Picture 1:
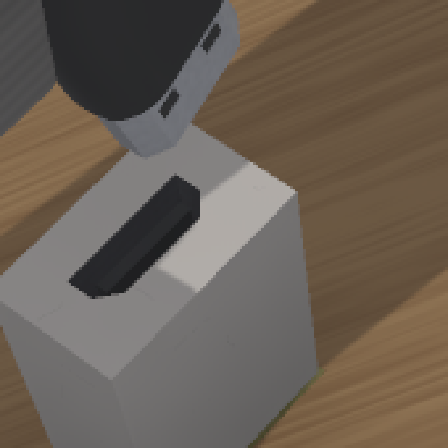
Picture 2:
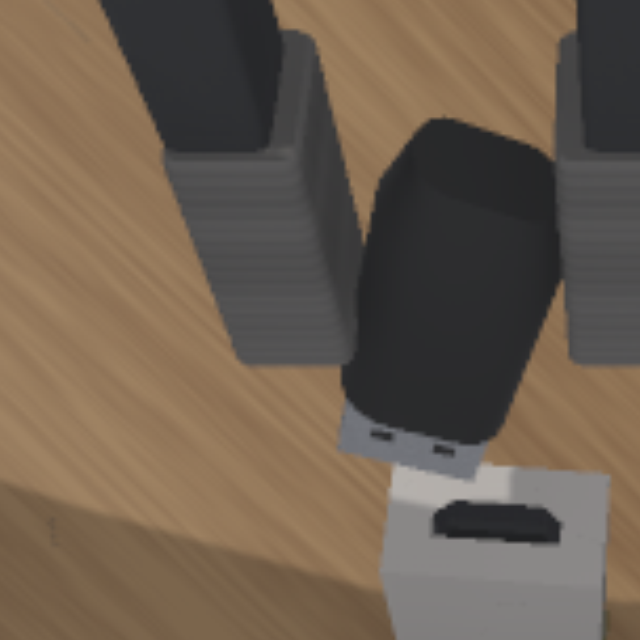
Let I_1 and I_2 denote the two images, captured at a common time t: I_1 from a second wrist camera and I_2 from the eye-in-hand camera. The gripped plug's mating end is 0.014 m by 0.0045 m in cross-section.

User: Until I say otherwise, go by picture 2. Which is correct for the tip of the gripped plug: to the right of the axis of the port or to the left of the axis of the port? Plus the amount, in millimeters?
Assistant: 8.5 mm left

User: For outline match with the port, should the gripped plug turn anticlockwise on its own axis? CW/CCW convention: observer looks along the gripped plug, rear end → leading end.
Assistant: No

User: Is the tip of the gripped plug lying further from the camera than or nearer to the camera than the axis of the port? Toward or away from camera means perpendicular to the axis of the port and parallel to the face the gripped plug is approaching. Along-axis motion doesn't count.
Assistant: Further

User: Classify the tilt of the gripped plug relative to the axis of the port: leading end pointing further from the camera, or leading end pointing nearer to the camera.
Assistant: Further

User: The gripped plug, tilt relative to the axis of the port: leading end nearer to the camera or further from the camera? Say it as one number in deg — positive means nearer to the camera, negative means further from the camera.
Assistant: -5
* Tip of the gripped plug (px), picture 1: (187,86)
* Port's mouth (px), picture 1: (142,240)
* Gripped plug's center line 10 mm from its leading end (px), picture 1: (141,19)
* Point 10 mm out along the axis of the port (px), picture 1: (121,163)
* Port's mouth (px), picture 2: (497,522)
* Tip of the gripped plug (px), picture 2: (407,449)
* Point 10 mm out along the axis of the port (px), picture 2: (491,461)
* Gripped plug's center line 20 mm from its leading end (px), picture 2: (447,314)
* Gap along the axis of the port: 11.1 mm
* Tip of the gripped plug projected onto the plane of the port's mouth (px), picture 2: (419,517)
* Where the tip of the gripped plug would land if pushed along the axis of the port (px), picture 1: (205,176)

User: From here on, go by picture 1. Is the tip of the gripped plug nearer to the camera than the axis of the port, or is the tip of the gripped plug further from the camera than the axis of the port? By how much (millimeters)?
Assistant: 5.4 mm further

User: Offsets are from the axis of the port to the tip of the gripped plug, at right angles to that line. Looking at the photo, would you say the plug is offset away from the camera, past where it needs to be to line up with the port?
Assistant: Yes
